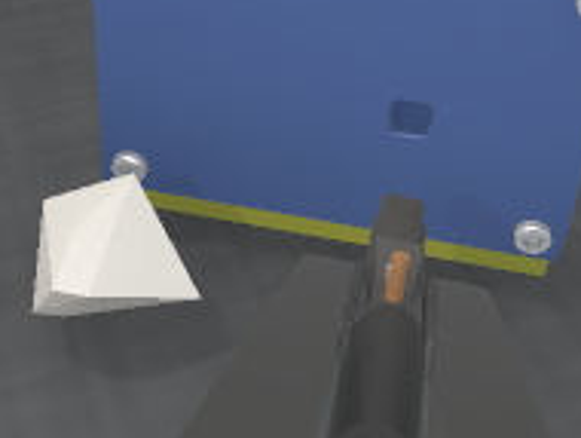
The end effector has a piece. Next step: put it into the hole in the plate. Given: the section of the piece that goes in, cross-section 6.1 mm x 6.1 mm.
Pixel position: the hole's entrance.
(410, 119)
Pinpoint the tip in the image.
(400, 214)
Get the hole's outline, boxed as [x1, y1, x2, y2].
[387, 99, 434, 138]
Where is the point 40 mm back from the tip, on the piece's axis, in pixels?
(376, 409)
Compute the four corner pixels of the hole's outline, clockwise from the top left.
(392, 99), (434, 106), (428, 138), (387, 131)
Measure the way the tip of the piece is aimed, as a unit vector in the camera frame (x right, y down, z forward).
[0.18, -0.31, 0.93]
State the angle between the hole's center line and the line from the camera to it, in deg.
38 deg
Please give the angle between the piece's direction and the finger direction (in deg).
15 deg
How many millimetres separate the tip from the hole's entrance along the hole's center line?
24.2 mm
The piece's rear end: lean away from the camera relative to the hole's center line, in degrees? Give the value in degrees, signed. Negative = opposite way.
-14
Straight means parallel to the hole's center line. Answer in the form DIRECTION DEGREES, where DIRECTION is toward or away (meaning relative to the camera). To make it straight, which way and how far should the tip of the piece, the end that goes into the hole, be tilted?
toward 14
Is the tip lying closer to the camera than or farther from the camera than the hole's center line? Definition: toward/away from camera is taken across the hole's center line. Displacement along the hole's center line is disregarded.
closer
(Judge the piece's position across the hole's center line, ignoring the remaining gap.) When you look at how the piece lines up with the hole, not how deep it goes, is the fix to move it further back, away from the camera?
Yes
